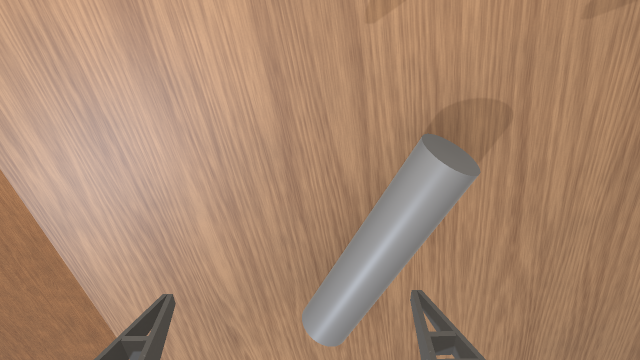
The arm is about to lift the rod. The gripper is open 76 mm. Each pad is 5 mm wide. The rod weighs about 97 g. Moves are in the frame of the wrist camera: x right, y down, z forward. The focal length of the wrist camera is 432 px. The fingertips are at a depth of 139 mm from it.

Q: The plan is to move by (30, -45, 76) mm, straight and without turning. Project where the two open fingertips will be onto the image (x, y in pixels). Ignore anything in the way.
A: (285, 166) and (438, 163)

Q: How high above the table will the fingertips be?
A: 9 mm

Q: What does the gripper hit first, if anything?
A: The rod

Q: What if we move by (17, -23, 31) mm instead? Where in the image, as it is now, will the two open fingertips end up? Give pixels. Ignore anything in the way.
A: (243, 218) and (437, 214)

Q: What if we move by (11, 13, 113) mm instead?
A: (259, 268) and (389, 266)

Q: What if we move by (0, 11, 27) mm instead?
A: (197, 308) and (396, 305)
